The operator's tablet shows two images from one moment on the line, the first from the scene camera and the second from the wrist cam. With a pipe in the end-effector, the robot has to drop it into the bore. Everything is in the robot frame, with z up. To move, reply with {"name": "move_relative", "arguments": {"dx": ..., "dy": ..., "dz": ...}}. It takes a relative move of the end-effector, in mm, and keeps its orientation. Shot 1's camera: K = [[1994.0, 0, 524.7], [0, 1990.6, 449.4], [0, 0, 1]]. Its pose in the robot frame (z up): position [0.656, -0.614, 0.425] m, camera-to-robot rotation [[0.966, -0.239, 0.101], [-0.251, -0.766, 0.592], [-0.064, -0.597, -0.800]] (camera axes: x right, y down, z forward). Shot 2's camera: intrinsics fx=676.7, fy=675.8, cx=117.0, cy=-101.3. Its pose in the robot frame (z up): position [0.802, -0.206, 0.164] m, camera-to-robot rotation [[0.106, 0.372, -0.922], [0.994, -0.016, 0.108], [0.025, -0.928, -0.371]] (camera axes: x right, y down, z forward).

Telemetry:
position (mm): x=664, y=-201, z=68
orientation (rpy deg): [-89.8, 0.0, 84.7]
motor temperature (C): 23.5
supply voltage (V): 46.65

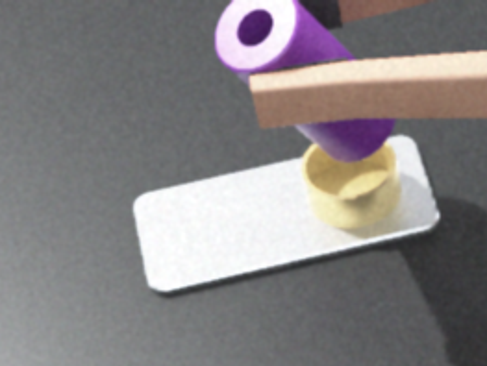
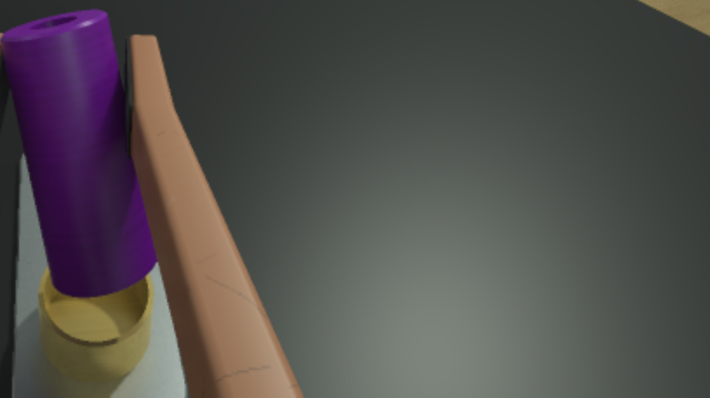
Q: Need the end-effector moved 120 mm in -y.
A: {"name": "move_relative", "arguments": {"dx": 0, "dy": -120, "dz": 0}}
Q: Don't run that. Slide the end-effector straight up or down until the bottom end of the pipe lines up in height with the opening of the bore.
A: {"name": "move_relative", "arguments": {"dx": 0, "dy": 0, "dz": -14}}
